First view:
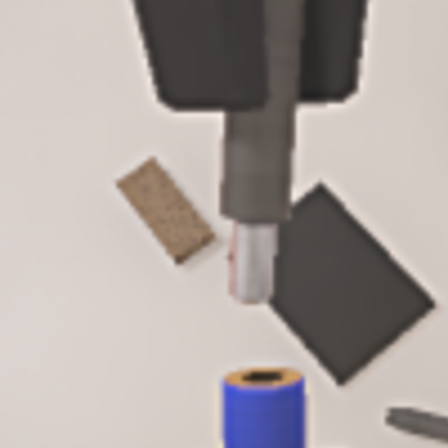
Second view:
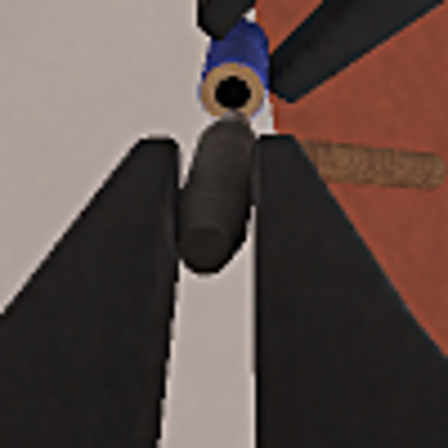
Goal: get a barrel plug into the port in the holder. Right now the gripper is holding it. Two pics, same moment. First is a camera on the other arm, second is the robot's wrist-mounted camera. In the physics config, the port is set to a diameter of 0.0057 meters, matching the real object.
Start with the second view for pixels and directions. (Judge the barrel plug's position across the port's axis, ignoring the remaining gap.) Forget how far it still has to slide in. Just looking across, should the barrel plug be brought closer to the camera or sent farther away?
closer
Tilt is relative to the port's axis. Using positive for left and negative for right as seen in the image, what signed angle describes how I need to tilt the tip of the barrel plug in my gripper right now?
2°
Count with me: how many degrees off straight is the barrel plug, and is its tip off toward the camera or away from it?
6 degrees, away from the camera.
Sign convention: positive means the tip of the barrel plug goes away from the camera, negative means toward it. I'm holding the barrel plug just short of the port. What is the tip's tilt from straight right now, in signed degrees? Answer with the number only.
6
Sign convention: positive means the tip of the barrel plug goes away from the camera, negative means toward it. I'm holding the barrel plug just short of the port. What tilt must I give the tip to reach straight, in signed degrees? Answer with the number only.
-6
